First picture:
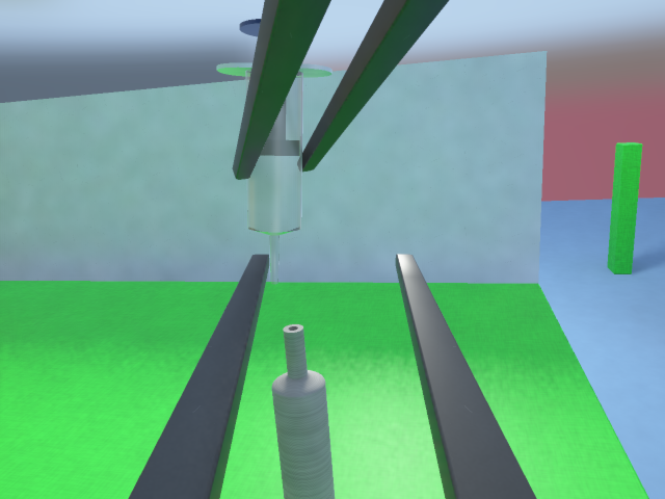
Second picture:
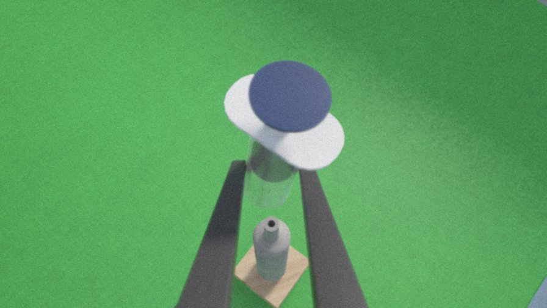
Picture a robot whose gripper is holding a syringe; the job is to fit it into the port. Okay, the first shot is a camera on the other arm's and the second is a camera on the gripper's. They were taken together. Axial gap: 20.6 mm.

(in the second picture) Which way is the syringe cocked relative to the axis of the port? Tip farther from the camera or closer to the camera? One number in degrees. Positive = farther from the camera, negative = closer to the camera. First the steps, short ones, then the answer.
If it were straight, the syringe would be seen about 20° from end-on
It's seen about 20° from end-on
Its top leans 20 - 20 = 0°
Answer: 0

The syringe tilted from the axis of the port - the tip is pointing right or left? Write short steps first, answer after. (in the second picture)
Tip at (262, 204)
50 mm back along its center line: (272, 163)
If it were straight, that would be at (259, 163)
The difference has a component of 12.7 px right
At about 2.36 px/mm, that's 12.7 / 2.36 = 5.4 mm
Its top leans asin(5.4 / 50) = 6° that way, so its tip points left
Answer: Left

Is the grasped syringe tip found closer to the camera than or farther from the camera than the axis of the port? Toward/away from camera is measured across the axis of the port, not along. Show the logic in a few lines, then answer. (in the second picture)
The second picture: tip at (262, 204), port at (271, 223)
The first picture: tip at (274, 283), port at (293, 328)
Let g be the gap along the axis, d the offset away from the second picture's camera, and s the offset to the right in the second picture
s ≈ -4.6 mm
In the second picture it looks 10.2 mm out along the axis: 0.3 g + 0.95 d + 0.03 s = 10.2
In the first picture it looks 19.7 mm out along the axis: 0.92 g + 0.35 d + 0.17 s = 19.7
Solving: g = 20.6 mm, d = 4.4 mm
Answer: Farther

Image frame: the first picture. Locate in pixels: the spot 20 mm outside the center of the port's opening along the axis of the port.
(288, 284)

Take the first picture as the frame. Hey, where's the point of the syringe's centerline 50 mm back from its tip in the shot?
(274, 163)

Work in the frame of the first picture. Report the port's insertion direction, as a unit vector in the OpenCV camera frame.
[0.07, 0.97, 0.25]

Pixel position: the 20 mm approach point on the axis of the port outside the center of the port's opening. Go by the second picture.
(271, 212)

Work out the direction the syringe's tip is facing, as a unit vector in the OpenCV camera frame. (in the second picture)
[-0.11, 0.44, 0.89]

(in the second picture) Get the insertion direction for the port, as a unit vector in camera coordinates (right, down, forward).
[0.00, 0.45, 0.89]

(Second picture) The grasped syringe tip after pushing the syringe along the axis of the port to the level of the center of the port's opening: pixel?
(263, 216)

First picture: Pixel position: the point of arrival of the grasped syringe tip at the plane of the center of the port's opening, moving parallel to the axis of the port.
(279, 328)

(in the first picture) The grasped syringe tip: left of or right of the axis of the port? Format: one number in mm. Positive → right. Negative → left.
-6.0

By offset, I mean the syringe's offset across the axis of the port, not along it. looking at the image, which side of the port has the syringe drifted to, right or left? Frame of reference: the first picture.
left
